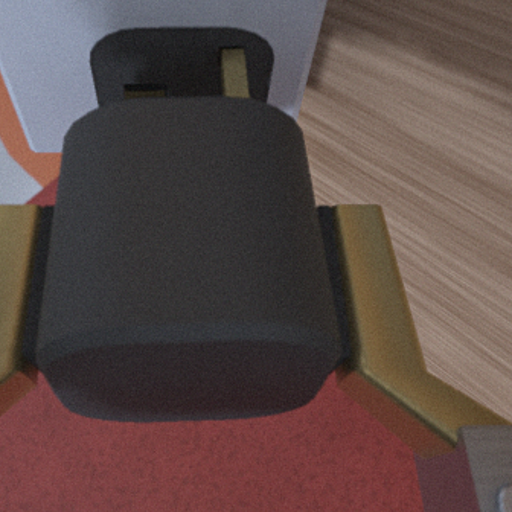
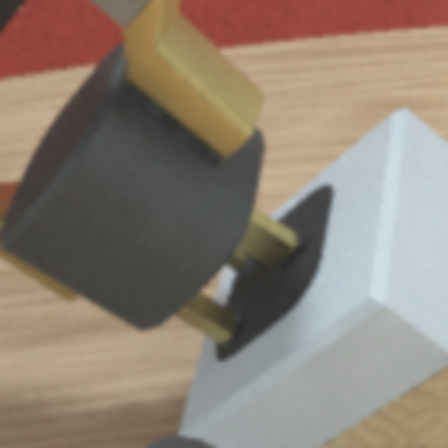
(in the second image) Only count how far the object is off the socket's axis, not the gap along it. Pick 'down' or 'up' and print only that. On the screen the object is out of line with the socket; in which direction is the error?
down
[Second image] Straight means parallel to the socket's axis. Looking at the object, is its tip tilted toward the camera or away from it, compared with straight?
away
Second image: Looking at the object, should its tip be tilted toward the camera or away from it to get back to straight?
toward
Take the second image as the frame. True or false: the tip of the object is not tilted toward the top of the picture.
False
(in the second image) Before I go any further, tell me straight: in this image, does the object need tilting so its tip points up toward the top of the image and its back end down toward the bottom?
No
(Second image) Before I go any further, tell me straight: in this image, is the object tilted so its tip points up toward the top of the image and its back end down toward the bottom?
Yes
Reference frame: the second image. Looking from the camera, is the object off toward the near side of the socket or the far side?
Near side
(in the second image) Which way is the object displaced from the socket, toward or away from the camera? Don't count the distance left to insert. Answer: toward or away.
toward
